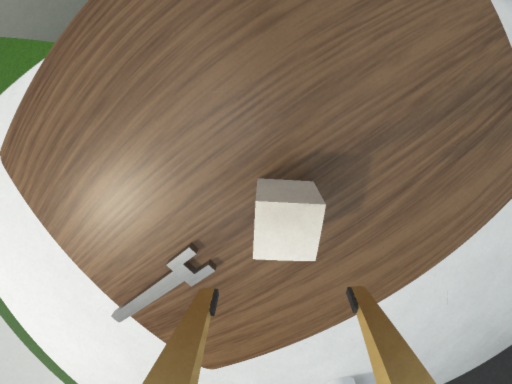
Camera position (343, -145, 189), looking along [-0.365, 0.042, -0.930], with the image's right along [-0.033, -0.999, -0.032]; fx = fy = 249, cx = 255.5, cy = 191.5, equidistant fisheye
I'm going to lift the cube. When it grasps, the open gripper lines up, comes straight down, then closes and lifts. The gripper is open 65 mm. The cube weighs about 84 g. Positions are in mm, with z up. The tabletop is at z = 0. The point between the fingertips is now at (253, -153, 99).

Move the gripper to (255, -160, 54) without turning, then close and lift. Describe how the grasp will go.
The fingers miss it, and close on air.

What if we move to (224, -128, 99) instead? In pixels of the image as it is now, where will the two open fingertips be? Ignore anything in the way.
(184, 323) and (295, 328)

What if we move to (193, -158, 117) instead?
(236, 376) and (340, 372)
